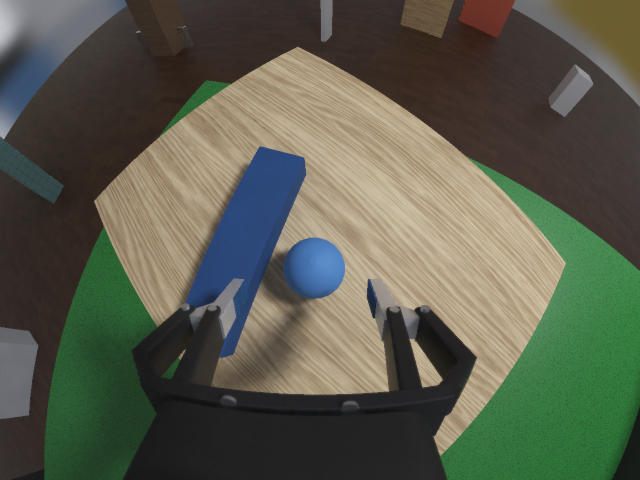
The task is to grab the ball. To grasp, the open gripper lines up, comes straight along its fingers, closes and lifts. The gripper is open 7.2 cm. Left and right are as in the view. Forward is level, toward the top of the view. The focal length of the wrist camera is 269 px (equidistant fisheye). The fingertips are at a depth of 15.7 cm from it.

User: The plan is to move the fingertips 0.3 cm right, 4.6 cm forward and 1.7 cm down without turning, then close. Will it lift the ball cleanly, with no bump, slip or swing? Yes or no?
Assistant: No

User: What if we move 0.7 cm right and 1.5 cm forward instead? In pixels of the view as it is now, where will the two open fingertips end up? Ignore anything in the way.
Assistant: (258, 263) and (376, 262)

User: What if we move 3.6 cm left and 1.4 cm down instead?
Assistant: (203, 288) and (307, 291)

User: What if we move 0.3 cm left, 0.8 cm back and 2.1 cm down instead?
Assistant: (250, 303) and (357, 304)

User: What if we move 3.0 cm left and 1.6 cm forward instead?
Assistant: (205, 261) and (317, 262)

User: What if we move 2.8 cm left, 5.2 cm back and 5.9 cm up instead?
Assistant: (145, 384) and (316, 406)

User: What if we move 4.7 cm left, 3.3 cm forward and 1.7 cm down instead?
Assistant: (196, 244) and (292, 243)

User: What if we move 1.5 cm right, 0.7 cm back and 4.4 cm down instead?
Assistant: (282, 306) and (378, 305)
